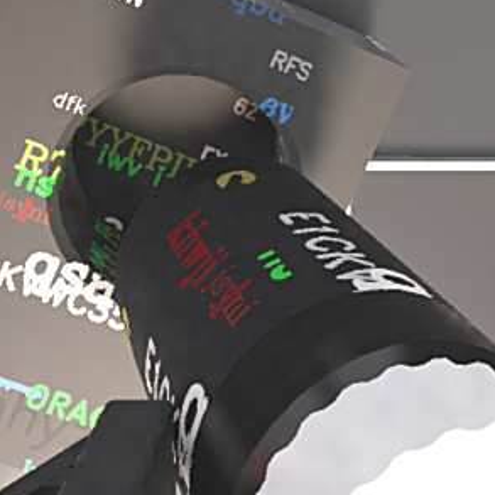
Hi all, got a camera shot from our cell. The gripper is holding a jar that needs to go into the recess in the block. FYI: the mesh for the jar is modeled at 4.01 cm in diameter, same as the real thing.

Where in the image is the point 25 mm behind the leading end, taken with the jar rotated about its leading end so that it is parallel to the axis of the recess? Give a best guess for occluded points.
(239, 330)
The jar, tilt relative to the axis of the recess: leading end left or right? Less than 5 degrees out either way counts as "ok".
Left
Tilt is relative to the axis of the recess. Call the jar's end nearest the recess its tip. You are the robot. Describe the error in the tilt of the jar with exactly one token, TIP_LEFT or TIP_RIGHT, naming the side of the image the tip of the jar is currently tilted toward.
TIP_LEFT
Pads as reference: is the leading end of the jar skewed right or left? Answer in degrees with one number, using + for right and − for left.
-20.4
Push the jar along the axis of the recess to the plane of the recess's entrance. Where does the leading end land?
(222, 223)
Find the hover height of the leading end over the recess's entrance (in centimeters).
2.04 cm
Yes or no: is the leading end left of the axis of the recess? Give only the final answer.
No
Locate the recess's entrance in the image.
(176, 192)
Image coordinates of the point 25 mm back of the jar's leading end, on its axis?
(270, 326)
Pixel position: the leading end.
(228, 264)
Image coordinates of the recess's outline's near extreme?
(165, 77)
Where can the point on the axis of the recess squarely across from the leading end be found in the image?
(177, 230)
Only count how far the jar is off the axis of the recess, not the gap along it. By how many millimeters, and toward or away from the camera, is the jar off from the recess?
7.2 mm away from the camera.
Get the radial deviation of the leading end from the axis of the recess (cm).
1.08 cm
